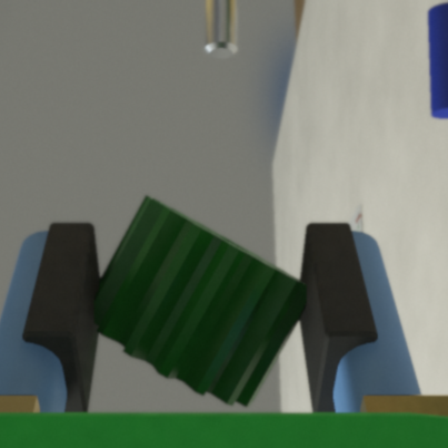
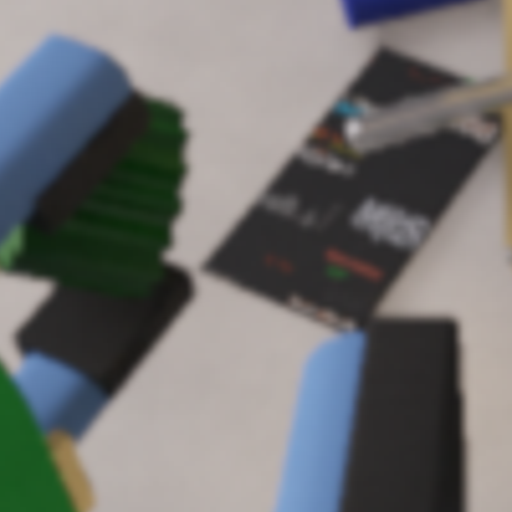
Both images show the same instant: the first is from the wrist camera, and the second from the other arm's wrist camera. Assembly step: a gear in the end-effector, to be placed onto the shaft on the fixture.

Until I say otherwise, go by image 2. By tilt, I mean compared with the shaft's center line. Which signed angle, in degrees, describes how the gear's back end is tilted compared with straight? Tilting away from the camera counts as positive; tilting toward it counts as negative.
-14.3°

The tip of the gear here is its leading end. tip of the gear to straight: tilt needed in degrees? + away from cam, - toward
-14.3°

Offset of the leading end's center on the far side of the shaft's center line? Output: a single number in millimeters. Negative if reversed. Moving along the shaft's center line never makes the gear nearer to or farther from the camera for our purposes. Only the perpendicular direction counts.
1.0
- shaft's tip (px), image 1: (221, 53)
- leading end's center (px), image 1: (231, 242)
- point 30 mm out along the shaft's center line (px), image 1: (221, 229)
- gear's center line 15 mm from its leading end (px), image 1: (186, 323)
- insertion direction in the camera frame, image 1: [0.00, -0.99, 0.16]
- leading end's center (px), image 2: (156, 201)
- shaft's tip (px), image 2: (351, 136)
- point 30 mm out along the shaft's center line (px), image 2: (167, 190)
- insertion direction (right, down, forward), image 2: [0.91, -0.32, 0.25]
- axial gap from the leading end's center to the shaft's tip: 32.2 mm
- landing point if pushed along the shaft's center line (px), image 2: (352, 143)
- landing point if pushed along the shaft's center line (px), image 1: (230, 53)

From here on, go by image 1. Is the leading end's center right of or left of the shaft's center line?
right

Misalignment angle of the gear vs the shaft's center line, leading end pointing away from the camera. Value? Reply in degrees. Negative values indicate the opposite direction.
-12.5

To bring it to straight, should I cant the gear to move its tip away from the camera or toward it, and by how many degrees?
Tip away from the camera, 12.5°
